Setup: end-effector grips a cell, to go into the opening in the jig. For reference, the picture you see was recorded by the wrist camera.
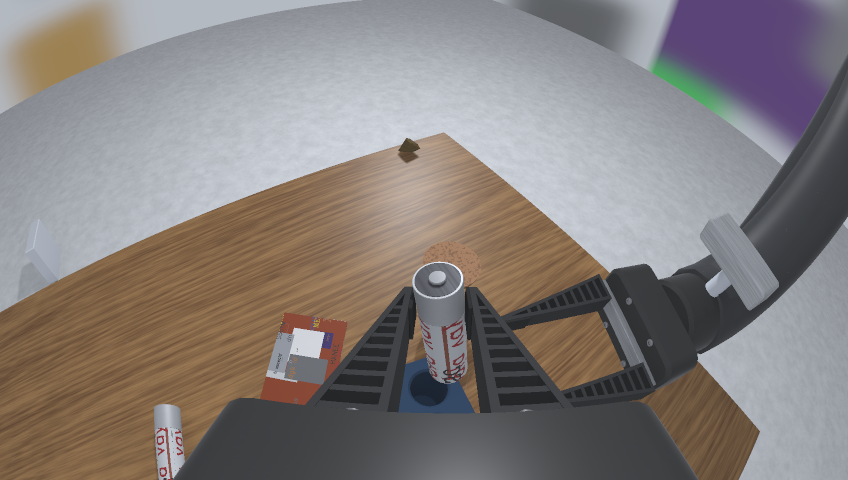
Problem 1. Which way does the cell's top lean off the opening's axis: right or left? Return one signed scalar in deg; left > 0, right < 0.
14

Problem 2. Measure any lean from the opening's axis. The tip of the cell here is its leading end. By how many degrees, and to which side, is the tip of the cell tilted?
14° to the right

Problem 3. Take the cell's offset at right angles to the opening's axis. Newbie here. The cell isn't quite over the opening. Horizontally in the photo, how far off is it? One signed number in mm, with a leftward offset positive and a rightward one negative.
-5.9 mm

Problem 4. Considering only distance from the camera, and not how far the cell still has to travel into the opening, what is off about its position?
It is too far from the camera

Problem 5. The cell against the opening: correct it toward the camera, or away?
toward the camera

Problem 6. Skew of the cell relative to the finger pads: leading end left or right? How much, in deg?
5° right

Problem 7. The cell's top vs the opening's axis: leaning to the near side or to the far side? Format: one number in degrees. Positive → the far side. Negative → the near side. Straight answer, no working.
3

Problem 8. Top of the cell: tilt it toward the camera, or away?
Toward
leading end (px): [448, 367]
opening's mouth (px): [429, 387]
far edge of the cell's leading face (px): [453, 351]
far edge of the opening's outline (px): [435, 371]
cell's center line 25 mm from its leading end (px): [445, 341]
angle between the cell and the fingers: 65°
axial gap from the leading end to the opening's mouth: 22.3 mm
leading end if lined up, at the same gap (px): [434, 373]
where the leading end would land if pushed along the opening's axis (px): [442, 381]
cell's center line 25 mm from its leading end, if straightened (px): [456, 346]
